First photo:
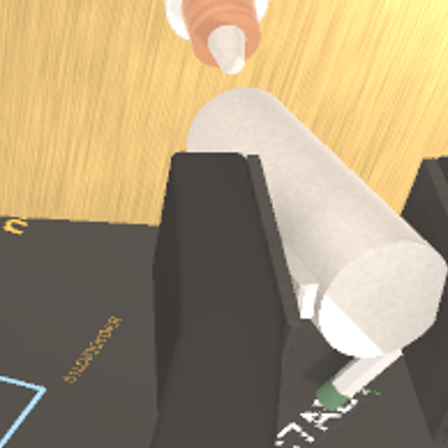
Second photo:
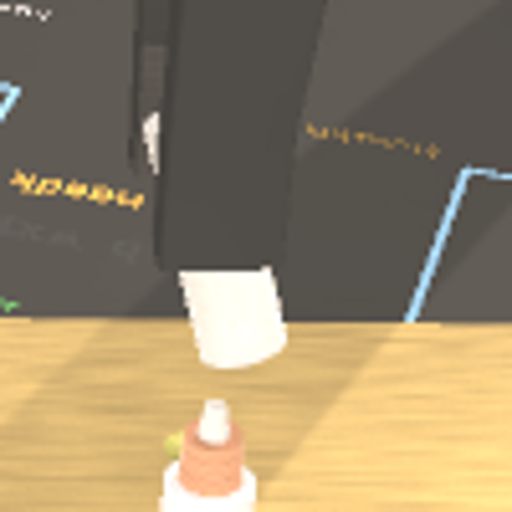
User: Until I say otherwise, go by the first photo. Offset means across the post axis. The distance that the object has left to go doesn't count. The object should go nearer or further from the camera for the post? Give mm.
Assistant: Nearer, 4 mm.
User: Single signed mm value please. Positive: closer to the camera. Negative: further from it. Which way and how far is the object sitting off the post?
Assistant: -4
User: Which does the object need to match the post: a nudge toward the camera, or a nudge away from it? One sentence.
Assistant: It needs a nudge toward the camera.
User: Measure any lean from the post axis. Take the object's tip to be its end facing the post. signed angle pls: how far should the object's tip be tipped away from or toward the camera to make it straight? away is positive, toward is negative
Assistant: -11°
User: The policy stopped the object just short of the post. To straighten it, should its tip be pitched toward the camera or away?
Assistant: Its tip should be pitched toward the camera.
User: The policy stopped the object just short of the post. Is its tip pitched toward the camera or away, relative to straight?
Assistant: Its tip is pitched away from the camera.
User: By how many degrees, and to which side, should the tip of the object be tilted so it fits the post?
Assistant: 15° to the right
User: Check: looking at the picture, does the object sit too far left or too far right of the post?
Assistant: Too far left
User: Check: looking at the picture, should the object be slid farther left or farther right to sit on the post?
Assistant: Farther right
